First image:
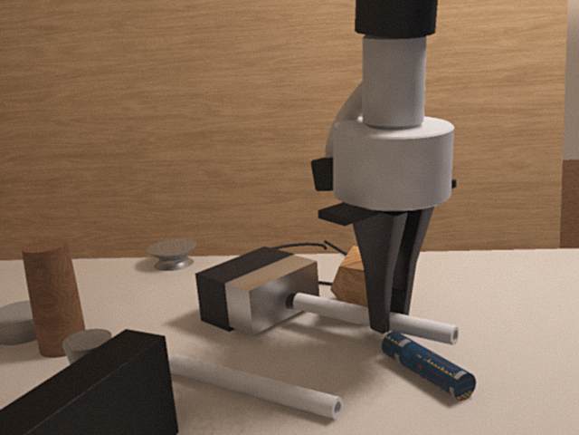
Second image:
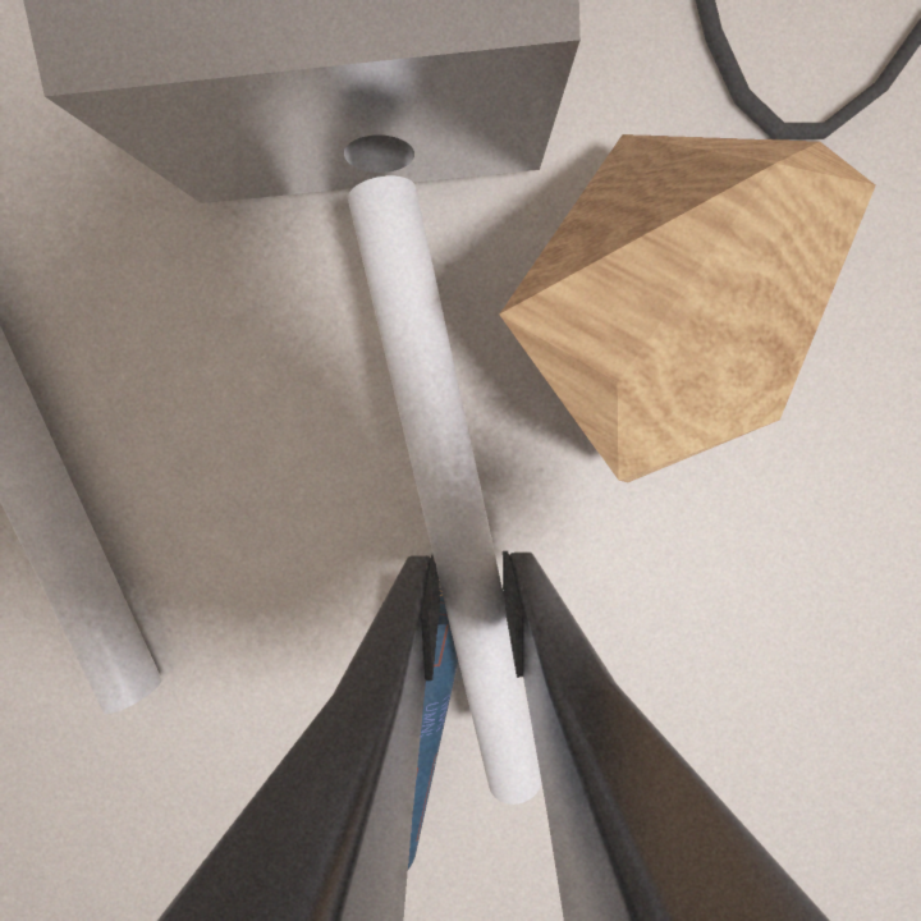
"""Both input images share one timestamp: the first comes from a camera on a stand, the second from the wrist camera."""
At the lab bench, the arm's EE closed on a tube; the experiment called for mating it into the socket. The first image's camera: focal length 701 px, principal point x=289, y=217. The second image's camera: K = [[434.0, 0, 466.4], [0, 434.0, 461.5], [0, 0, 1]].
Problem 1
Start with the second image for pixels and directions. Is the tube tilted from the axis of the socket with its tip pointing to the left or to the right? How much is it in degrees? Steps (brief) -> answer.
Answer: Tip at x=382, y=194
50 mm back along its center line: x=439, y=445
If it were straight, that would be at x=410, y=450
The difference has a component of 29.6 px to the right
At about 4.74 px/mm, that's 29.6 / 4.74 = 6.2 mm
Its rear end leans asin(6.2 / 50) = 7° that way, so its tip points to the left
=> 7° left
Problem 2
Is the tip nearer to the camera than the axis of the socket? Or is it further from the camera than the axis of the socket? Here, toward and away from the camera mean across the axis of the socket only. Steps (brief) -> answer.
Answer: The second image: tip at x=382, y=194, socket at x=379, y=155
The first image: tip at x=298, y=301, socket at x=291, y=301
Let g be the gap along the axis, d the offset away from the second image's camera, and s the offset to the right in the second image
s ≈ -0.3 mm
In the second image it looks 6.2 mm out along the axis: 0.9 g + 0.44 d = 6.2
In the first image it looks -1.8 mm across the axis (down is positive): 0.92 d - 0.39 s = -1.8
Solving: g = 7.9 mm, d = -2.1 mm
=> Nearer
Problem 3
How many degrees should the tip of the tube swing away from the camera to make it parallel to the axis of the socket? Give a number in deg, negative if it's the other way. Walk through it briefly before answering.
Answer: Tip at x=382, y=194
50 mm back along its center line: x=439, y=445
If it were straight, that would be at x=410, y=450
The difference has a component of 0.8 px nearer to the camera
At about 0.62 px/mm, that's 0.8 / 0.62 = 1.3 mm
Its rear end leans asin(1.3 / 50) = 1° that way, so its tip points further from the camera
=> -1
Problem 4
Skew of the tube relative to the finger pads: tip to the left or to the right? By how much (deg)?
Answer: 10° left
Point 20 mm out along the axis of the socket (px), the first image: x=309, y=307
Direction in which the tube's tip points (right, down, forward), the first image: [-0.79, -0.10, 0.60]
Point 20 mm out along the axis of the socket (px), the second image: x=391, y=263
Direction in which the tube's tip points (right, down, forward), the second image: [-0.21, -0.97, -0.15]
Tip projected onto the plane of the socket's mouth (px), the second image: x=377, y=149
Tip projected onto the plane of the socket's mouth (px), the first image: x=291, y=299
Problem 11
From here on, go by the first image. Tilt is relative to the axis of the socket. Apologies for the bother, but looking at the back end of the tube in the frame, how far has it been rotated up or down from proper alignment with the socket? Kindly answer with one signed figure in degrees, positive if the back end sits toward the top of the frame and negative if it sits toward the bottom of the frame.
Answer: +4°
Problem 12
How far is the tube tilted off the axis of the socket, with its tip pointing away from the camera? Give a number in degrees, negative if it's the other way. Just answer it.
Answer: -6
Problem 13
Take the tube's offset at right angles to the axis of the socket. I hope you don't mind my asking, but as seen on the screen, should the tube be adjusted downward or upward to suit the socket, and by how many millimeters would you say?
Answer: Downward, 1.8 mm
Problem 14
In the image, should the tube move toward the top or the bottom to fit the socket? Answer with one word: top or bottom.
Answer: bottom
